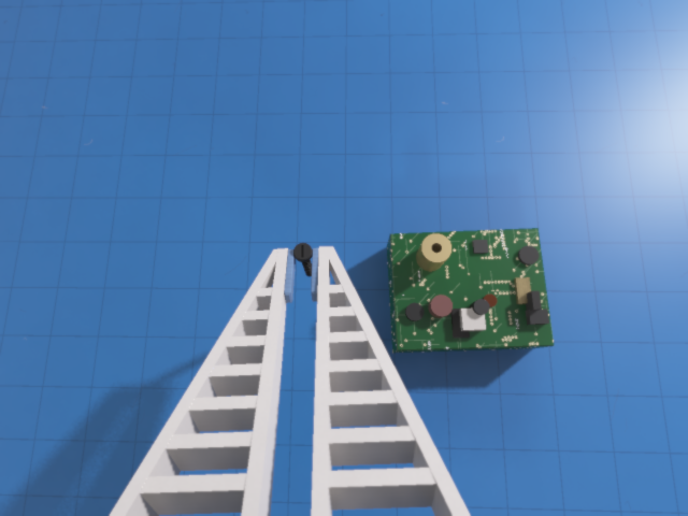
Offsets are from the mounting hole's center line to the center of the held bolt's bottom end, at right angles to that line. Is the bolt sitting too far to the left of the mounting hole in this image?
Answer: Yes
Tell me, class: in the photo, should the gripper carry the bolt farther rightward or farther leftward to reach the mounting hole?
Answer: It should carry it farther rightward.
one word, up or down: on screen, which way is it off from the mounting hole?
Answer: down
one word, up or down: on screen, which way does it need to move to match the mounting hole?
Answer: up
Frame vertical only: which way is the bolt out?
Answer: Toward the bottom
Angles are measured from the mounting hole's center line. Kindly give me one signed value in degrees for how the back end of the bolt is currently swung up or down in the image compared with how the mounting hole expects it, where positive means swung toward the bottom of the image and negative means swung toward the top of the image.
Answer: -5.8°
